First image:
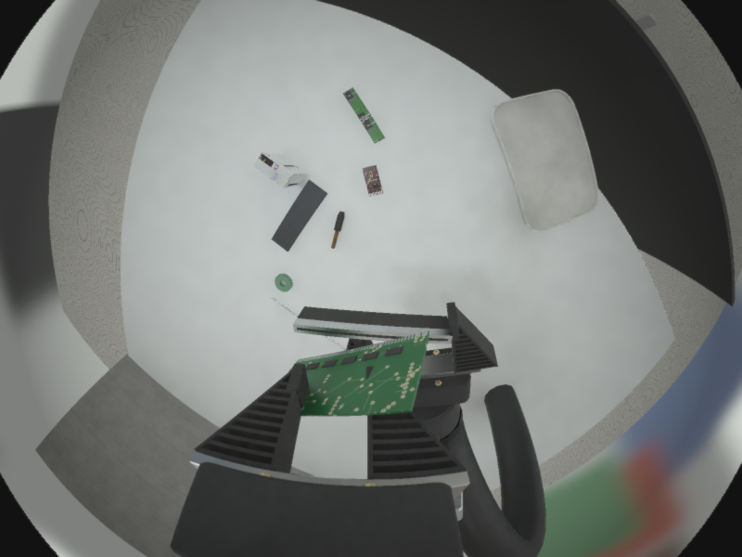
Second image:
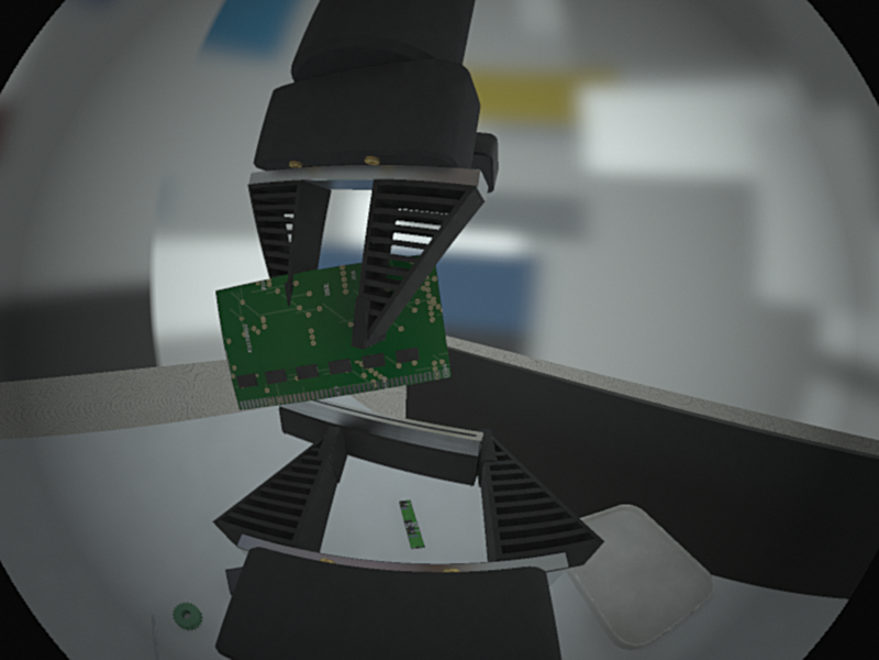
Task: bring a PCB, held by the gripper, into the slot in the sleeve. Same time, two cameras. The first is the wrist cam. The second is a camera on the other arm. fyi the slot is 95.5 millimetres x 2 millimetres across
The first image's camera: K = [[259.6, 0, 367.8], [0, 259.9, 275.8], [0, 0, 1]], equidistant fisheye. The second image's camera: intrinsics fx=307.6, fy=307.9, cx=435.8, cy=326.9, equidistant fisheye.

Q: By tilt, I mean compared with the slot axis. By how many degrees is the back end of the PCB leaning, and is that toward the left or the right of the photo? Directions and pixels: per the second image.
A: 10°, toward the left.
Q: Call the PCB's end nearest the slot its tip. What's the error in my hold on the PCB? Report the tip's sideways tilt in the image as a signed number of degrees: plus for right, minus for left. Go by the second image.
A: 10°
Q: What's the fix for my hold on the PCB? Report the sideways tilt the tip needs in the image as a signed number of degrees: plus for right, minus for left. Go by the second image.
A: -10°
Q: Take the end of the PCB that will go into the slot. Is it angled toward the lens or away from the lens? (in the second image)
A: Toward the lens
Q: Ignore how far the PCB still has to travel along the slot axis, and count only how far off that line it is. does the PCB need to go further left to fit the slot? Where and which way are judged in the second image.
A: no
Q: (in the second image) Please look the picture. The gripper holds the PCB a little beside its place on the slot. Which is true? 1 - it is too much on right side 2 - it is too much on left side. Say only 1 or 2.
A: 2
